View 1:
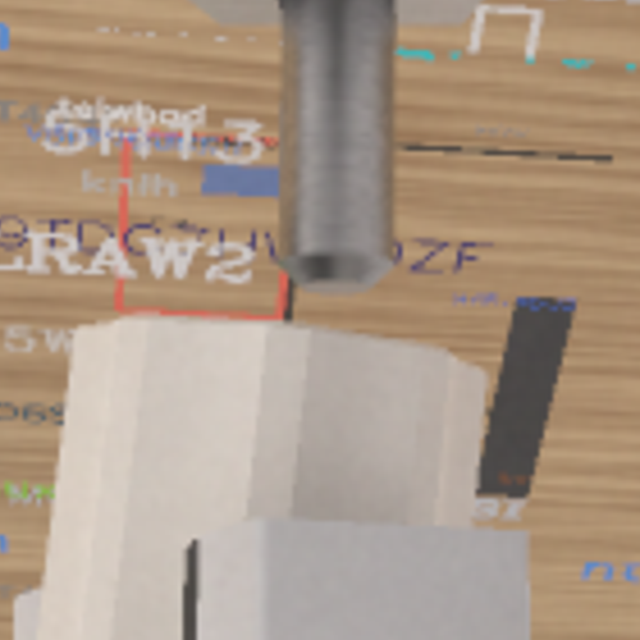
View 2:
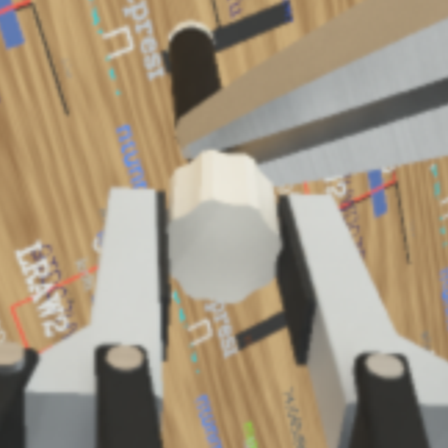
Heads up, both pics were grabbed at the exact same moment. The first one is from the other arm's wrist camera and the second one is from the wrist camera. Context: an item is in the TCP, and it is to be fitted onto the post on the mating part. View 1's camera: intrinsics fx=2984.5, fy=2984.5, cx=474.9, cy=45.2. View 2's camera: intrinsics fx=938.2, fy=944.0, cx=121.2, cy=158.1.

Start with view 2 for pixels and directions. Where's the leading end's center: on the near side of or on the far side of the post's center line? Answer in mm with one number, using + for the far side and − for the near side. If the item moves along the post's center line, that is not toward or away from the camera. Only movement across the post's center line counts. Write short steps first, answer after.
View 2: leading end at [219, 198], post at [212, 203]
View 1: leading end at [282, 348], post at [335, 287]
Let g be the gap along the axis, d the offset away from view 2's camera, and s the offset to the right in view 2
s ≈ 1.4 mm
In view 2 it looks -0.7 mm out along the axis: 0.52 g + 0.86 d - 0.01 s = -0.7
In view 1 it looks 3.0 mm out along the axis: 0.98 g + 0.03 d - 0.19 s = 3.0
Solving: g = 3.4 mm, d = -2.9 mm
=> -2.9

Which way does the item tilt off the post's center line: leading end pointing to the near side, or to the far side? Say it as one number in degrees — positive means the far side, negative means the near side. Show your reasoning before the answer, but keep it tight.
Leading end at [219, 198]
20 mm back along its center line: [221, 251]
If it were straight, that would be at [229, 259]
The difference has a component of 8.3 px to the near side
At about 4.97 px/mm, that's 8.3 / 4.97 = 1.7 mm
Its tail end leans asin(1.7 / 20) = 5° that way, so its leading end points to the far side
=> 5
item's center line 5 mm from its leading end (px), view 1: [271, 450]
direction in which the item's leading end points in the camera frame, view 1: [0.09, -0.97, 0.23]
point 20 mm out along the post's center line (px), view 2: [221, 262]
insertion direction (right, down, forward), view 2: [0.01, -0.47, 0.88]
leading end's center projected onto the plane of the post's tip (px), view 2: [218, 189]
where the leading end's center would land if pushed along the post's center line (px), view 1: [283, 279]
